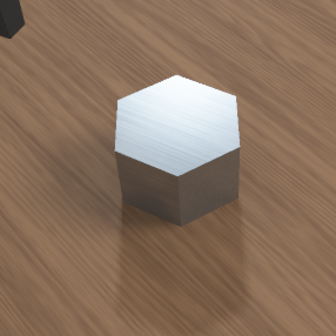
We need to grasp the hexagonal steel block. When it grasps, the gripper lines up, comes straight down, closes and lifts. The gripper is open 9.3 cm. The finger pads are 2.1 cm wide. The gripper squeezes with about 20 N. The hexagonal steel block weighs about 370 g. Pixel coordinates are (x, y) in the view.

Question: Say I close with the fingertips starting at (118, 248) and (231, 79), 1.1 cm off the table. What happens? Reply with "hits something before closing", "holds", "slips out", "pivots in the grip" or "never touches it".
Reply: holds
